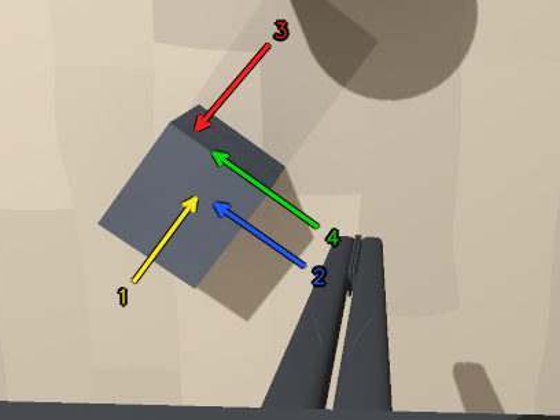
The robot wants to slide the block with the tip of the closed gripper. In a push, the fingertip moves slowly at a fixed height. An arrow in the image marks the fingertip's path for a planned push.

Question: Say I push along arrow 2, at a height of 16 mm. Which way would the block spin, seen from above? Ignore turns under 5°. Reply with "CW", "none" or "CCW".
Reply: none
